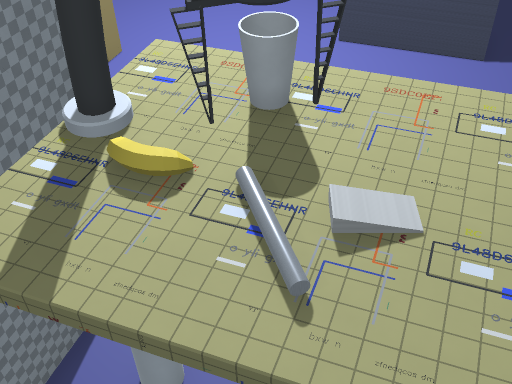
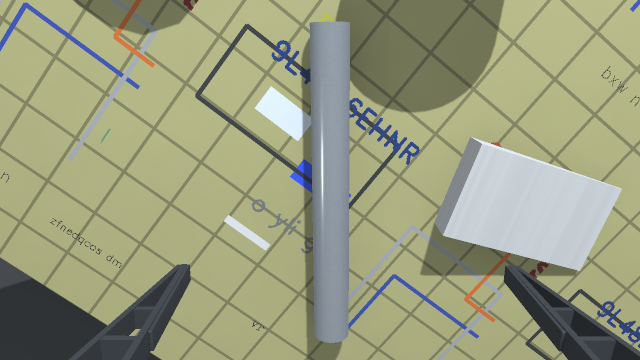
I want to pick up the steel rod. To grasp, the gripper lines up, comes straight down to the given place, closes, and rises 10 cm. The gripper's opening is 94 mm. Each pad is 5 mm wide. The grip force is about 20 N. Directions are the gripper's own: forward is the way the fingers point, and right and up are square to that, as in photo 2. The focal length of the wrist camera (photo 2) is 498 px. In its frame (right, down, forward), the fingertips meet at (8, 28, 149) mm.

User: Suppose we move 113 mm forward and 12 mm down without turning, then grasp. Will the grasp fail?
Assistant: Yes

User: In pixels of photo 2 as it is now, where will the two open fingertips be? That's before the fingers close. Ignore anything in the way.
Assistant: (244, 197) and (423, 198)

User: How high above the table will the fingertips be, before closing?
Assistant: 25 mm

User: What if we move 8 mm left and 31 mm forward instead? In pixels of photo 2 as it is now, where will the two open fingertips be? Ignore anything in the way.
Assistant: (188, 234) and (450, 235)

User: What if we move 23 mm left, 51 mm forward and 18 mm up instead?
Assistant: (159, 171) and (401, 172)

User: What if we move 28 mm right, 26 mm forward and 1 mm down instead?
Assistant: (289, 241) and (556, 242)

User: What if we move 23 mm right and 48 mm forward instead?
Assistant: (279, 218) and (517, 219)

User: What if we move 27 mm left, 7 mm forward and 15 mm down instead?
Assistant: (115, 306) and (408, 306)

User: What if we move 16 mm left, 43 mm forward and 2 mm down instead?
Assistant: (176, 225) and (421, 226)
